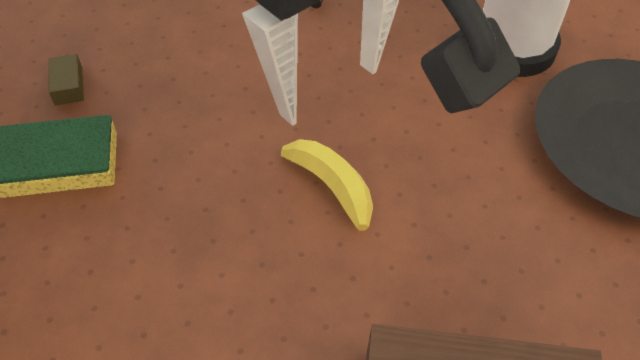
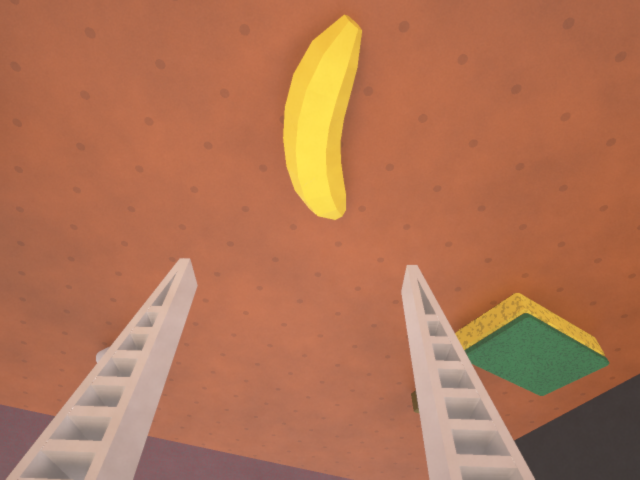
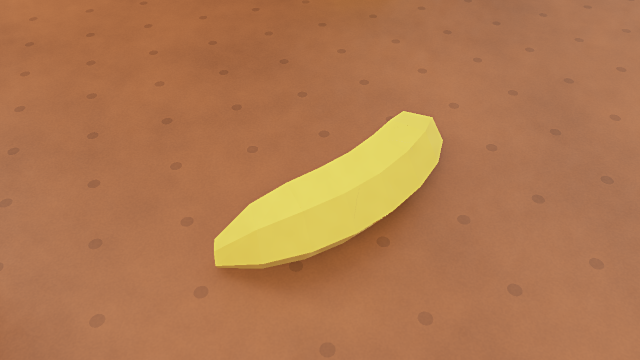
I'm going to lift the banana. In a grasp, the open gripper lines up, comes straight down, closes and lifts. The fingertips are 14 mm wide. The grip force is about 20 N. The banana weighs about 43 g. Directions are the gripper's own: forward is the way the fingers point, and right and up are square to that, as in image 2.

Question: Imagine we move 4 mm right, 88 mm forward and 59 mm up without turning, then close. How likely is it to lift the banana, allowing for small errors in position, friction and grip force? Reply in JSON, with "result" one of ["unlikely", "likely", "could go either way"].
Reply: {"result": "could go either way"}
